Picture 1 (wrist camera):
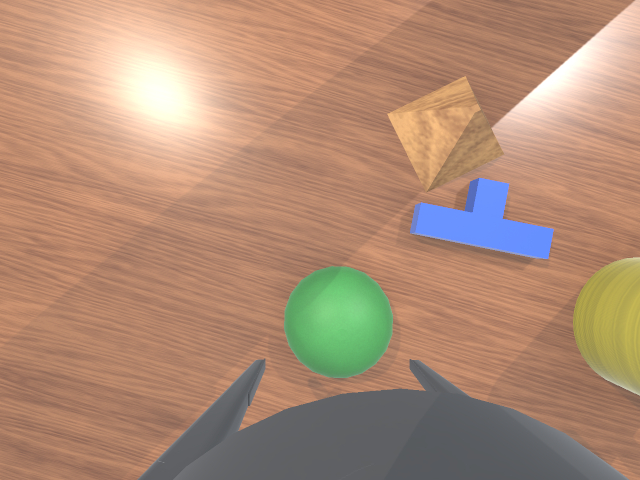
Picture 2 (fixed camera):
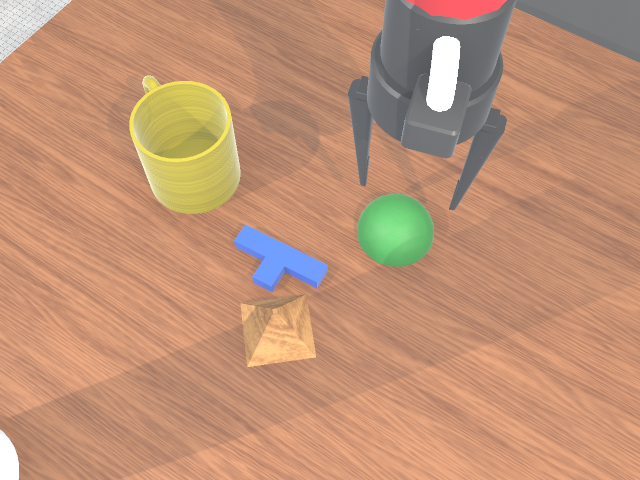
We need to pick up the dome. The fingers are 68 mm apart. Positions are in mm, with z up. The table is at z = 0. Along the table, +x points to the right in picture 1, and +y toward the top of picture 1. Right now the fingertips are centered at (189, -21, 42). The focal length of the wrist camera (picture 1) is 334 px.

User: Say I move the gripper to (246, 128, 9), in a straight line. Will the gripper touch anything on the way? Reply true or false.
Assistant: true

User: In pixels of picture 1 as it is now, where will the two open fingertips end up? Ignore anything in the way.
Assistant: (374, 83) and (491, 84)

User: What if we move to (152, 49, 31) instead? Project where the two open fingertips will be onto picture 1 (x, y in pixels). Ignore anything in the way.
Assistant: (194, 216) and (329, 217)

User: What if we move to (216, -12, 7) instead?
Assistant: (321, 325) and (438, 325)

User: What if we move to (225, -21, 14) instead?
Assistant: (338, 345) and (460, 345)

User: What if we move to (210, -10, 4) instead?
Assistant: (311, 320) and (426, 321)

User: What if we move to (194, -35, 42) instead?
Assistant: (276, 393) and (420, 393)

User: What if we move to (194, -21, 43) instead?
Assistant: (275, 364) and (420, 364)
